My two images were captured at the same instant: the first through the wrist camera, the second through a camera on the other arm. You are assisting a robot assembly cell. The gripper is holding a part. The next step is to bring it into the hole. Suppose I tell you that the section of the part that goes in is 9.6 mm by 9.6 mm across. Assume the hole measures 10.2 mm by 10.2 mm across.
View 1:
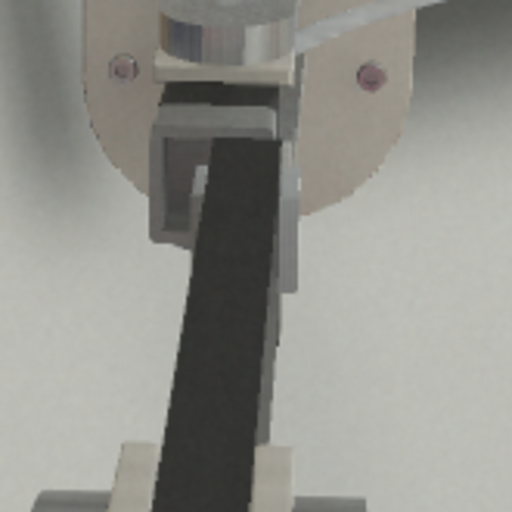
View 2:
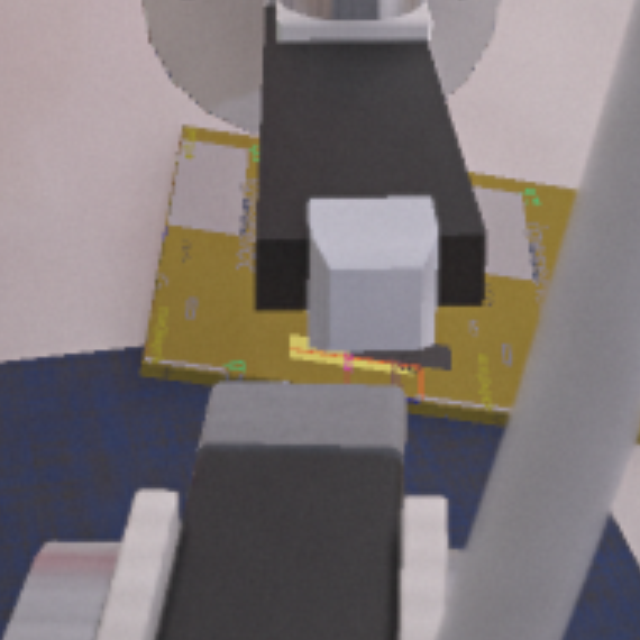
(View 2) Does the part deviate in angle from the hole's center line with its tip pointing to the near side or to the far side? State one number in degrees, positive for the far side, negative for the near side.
-1.2
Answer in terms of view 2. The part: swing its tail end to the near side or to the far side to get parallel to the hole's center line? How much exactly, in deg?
near side, 1.2°
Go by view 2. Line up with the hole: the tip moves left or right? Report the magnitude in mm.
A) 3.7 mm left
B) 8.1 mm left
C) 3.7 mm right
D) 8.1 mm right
A
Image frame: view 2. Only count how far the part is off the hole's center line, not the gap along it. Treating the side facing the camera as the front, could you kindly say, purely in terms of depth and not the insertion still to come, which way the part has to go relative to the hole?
Toward the back
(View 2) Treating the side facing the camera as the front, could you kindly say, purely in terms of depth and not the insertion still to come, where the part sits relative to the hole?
In front of it
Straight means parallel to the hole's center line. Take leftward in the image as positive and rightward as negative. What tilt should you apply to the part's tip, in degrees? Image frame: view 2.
5.9°
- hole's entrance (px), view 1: (211, 186)
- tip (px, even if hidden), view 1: (250, 198)
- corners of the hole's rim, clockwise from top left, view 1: (162, 137), (261, 140), (258, 234), (161, 231)
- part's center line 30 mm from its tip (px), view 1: (225, 404)
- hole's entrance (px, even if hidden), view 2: (308, 467)
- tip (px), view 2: (376, 310)
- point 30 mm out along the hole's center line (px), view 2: (335, 237)
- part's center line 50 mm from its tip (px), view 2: (343, 51)
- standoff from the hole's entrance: 11.9 mm
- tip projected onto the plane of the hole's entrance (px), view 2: (369, 410)
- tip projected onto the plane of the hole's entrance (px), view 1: (255, 150)
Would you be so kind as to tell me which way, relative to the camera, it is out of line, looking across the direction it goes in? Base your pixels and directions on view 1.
Toward the camera
